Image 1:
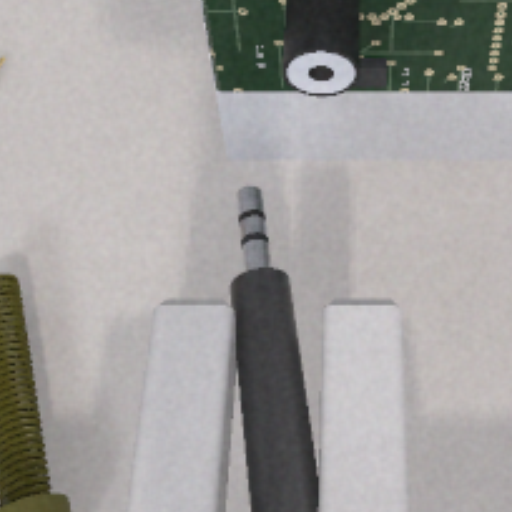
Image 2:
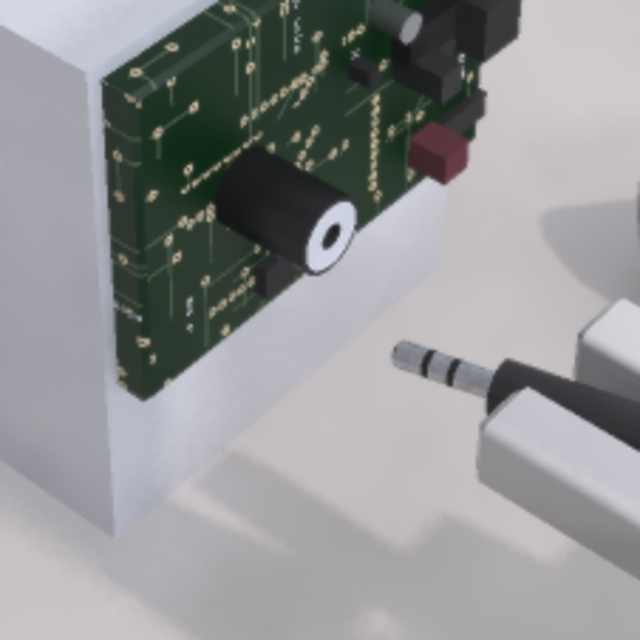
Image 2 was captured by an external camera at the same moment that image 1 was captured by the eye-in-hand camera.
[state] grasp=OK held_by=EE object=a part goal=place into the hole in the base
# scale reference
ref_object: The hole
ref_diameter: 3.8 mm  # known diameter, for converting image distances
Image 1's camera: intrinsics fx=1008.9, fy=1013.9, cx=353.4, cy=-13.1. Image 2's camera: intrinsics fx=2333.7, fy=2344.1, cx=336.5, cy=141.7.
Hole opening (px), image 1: (321, 73)
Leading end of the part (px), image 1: (248, 191)
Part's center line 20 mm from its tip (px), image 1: (265, 329)
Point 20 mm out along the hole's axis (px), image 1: (317, 196)
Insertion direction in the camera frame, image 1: [0.00, -0.74, 0.67]
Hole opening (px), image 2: (331, 236)
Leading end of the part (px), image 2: (396, 352)
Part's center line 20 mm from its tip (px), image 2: (545, 404)
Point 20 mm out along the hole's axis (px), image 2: (456, 308)
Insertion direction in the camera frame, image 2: [-0.77, -0.42, 0.48]
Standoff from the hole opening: 18.1 mm
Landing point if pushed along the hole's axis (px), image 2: (283, 285)
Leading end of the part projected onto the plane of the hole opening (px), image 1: (257, 81)
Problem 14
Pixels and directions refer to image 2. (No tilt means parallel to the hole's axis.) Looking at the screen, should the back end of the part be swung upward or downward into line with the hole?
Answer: downward
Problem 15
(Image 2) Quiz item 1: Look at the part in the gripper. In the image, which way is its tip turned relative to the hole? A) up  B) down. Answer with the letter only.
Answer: B
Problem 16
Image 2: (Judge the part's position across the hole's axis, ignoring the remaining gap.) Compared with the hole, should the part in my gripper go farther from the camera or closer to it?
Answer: It should go farther from the camera.
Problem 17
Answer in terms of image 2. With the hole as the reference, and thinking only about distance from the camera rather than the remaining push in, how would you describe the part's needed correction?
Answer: Further from the camera
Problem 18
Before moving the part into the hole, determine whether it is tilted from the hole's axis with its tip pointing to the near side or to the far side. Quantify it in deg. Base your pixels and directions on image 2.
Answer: Near side, 2.9°
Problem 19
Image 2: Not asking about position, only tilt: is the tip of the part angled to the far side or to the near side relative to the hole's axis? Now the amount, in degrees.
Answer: Near side, 2.9°
